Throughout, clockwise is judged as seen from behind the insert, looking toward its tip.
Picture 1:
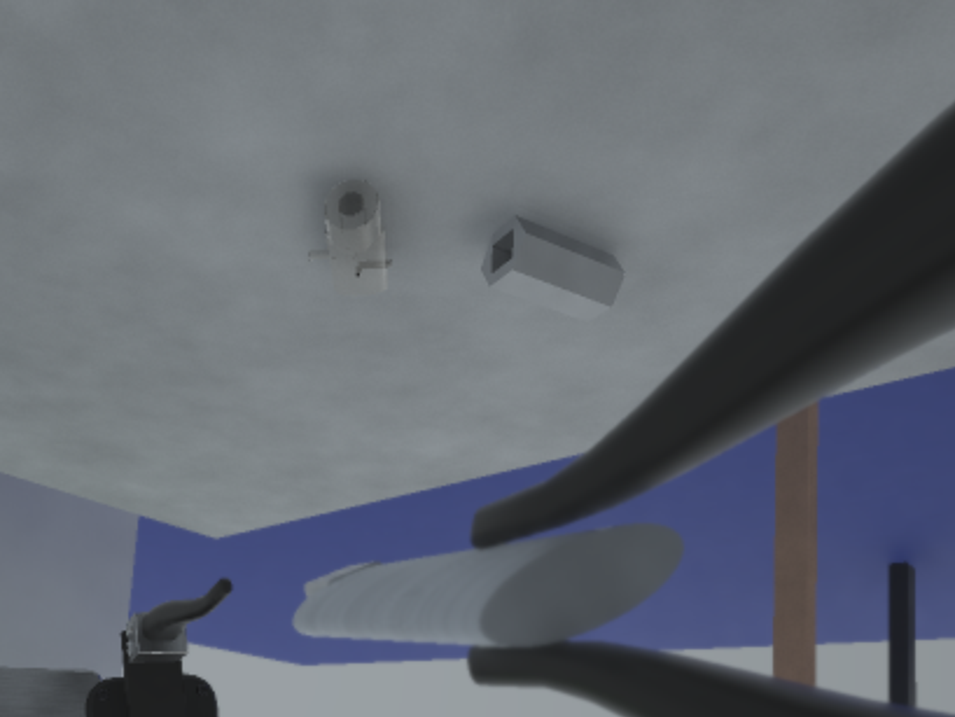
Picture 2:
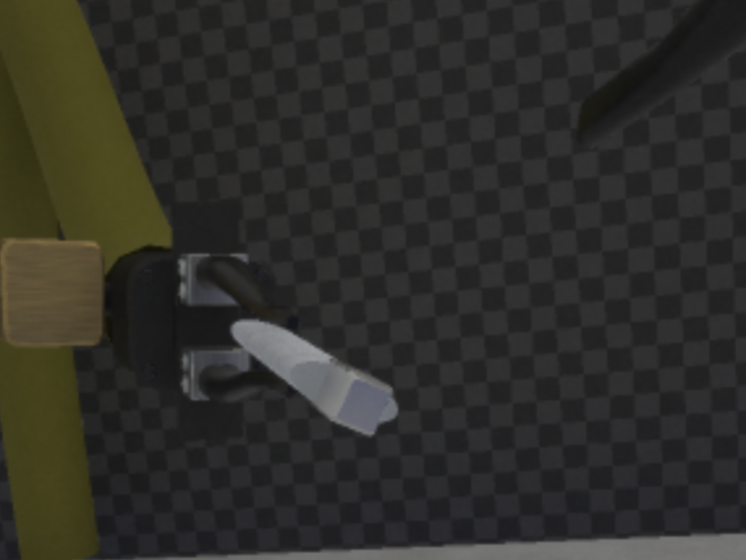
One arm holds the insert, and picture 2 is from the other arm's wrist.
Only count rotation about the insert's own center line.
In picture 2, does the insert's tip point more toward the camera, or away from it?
Toward

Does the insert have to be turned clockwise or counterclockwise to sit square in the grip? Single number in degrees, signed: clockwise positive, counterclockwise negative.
24

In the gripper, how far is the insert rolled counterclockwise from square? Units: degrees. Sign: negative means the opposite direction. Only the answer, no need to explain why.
24
